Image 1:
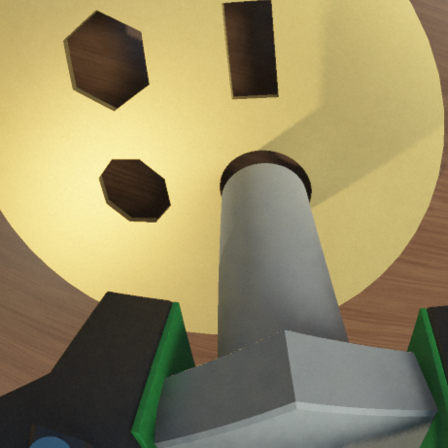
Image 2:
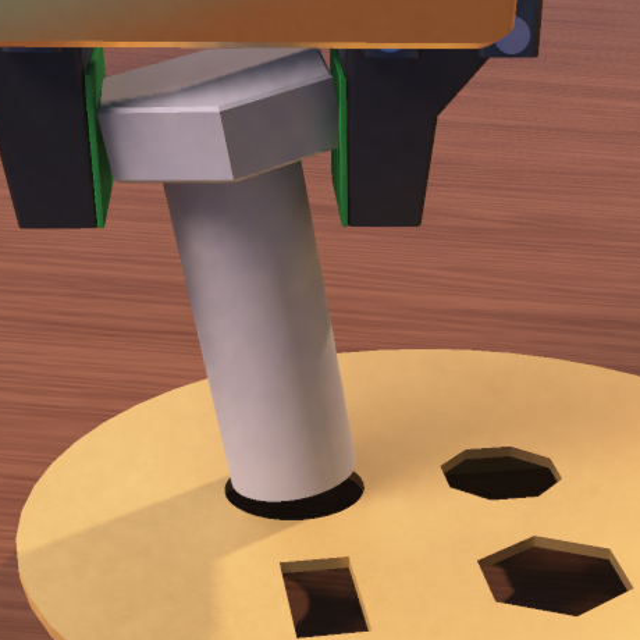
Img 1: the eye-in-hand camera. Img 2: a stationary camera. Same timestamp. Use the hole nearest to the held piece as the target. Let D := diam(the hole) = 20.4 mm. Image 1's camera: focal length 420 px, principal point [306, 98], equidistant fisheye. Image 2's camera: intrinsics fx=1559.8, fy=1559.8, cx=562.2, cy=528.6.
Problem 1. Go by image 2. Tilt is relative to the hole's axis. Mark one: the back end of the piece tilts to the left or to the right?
left
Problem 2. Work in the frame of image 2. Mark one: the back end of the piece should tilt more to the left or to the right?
right
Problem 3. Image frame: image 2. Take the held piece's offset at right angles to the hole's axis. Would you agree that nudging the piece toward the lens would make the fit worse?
No
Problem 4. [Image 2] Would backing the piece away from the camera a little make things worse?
Yes
